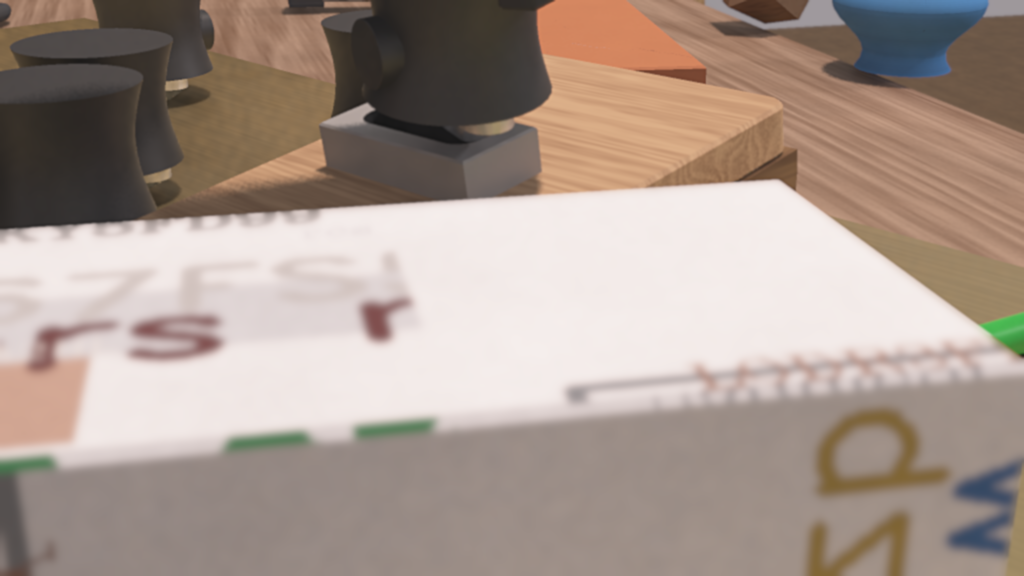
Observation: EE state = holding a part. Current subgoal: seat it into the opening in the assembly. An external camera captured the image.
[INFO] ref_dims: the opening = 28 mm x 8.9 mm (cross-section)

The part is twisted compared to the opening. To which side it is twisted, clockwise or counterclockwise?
Clockwise

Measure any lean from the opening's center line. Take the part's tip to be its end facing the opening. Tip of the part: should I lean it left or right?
Right.

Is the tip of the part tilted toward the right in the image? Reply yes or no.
no

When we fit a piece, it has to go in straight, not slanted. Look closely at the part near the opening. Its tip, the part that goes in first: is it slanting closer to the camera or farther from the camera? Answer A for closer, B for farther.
B

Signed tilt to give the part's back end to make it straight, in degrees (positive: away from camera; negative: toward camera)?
+3°

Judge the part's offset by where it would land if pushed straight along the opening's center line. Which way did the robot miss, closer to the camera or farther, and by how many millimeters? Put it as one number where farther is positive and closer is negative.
-8.1 mm

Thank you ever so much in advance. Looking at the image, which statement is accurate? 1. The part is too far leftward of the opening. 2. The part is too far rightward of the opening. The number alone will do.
2
